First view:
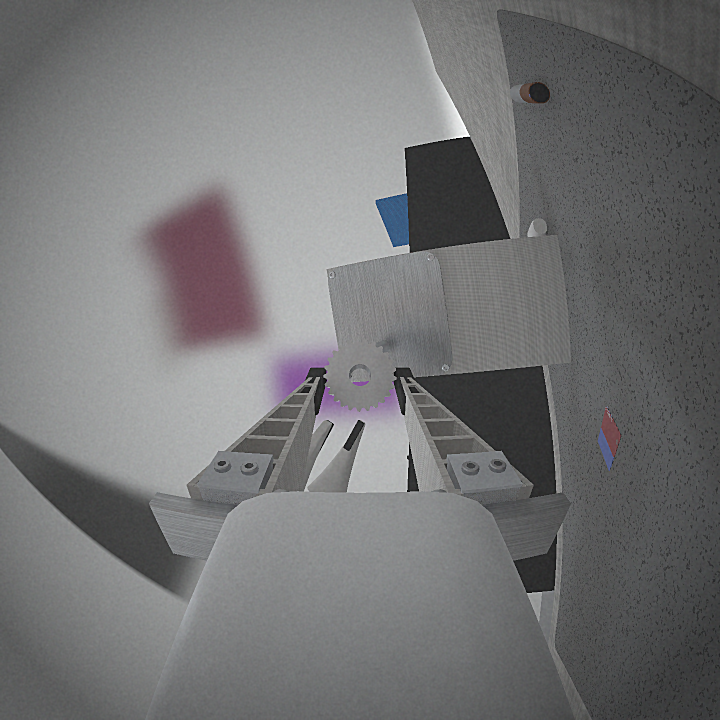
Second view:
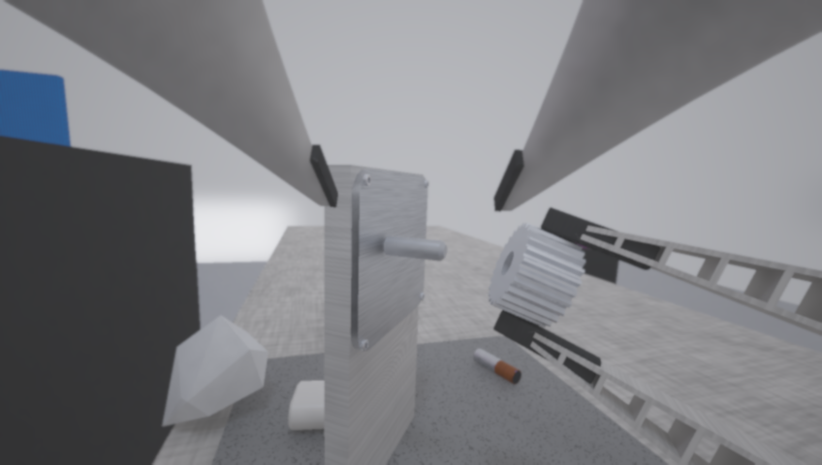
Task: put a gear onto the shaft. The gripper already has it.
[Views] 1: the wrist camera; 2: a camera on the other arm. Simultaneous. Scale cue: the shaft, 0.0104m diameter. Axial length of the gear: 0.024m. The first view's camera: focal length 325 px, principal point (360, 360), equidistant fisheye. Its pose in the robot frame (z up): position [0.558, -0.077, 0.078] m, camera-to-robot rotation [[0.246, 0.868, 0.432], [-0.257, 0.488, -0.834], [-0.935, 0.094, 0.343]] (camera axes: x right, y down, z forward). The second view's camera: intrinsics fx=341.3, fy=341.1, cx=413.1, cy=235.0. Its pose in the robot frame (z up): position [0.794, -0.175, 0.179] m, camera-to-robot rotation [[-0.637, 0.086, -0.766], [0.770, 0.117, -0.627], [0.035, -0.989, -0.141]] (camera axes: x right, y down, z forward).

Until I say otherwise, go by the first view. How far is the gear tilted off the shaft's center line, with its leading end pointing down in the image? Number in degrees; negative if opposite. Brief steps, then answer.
Leading end at (360, 378)
20 mm back along its center line: (360, 375)
If it were straight, that would be at (348, 386)
The difference has a component of 11.2 px up in the image
At about 1.75 px/mm, that's 11.2 / 1.75 = 6.4 mm
Its back end leans asin(6.4 / 20) = 19° that way, so its leading end points down in the image
So: 19
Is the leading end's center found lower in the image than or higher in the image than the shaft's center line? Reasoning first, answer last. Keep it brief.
Leading end at (360, 378), shaft at (371, 353)
Gap along the axis ≈ 31.2 mm
Pushed straight on, it lands at (374, 367)
Its miss has a component of 13.8 px down in the image
Scale that way ≈ 1.41 px/mm
Offset = 13.8 / 1.41 = 9.8 mm
So: lower
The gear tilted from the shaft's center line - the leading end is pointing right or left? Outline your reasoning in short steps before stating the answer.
Leading end at (360, 378)
20 mm back along its center line: (360, 375)
If it were straight, that would be at (348, 386)
The difference has a component of 10.5 px right
At about 1.72 px/mm, that's 10.5 / 1.72 = 6.1 mm
Its back end leans asin(6.1 / 20) = 18° that way, so its leading end points left
So: left
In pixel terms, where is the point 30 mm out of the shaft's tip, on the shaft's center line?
(357, 361)
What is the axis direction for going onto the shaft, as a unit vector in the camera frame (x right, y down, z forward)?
[0.32, -0.19, 0.93]
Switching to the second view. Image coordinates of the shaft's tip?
(445, 251)
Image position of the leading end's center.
(507, 263)
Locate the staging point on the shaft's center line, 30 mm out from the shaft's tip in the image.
(507, 257)
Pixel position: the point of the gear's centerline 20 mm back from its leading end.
(549, 281)
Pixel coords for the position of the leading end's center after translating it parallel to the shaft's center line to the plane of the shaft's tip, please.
(439, 256)
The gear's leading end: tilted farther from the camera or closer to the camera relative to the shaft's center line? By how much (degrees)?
closer, 20 deg
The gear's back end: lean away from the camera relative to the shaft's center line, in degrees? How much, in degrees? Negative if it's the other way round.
20
